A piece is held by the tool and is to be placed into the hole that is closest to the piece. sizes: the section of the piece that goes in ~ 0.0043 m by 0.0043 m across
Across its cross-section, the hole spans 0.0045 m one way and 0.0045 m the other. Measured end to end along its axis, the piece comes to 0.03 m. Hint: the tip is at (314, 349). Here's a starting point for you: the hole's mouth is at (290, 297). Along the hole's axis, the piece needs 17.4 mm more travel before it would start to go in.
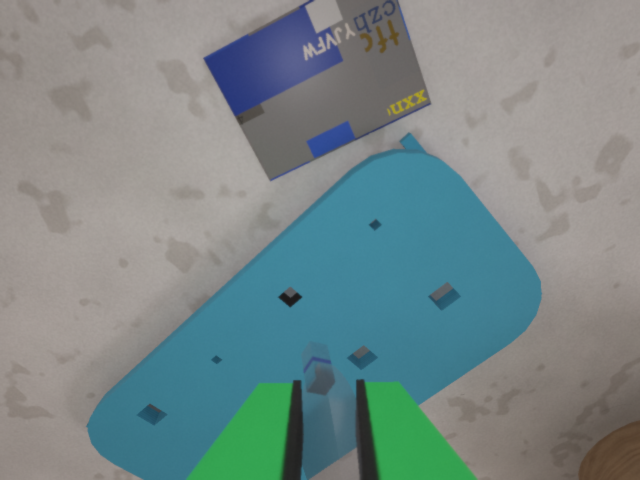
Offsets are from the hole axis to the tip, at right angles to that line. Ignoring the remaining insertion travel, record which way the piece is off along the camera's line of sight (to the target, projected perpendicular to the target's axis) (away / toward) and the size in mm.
Away, 2.2 mm
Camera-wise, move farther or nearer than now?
Nearer
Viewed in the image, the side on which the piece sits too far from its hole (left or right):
Right
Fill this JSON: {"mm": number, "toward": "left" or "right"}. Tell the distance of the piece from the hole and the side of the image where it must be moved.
{"mm": 5.4, "toward": "left"}
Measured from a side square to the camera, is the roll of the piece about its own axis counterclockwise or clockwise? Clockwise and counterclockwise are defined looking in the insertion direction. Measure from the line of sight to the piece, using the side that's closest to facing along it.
Clockwise
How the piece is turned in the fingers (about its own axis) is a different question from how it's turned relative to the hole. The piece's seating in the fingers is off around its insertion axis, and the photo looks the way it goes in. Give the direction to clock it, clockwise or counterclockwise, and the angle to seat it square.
counterclockwise, 28°
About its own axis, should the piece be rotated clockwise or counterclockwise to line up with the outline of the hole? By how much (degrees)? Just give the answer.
21 degrees clockwise
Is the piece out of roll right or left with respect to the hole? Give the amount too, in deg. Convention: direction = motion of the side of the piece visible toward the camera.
21 degrees left
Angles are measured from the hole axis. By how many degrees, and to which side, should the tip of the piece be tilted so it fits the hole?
6° to the right
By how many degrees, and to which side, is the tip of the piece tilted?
6° to the left
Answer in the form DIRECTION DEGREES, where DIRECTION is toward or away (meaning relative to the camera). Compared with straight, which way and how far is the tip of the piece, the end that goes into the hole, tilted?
toward 8
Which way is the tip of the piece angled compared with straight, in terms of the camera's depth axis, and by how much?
Toward the camera, 8°
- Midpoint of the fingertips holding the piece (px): (329, 406)
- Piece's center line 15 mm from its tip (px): (325, 411)
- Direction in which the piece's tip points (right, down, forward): [-0.15, -0.54, 0.83]
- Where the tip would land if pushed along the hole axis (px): (311, 303)
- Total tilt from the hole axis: 10 degrees
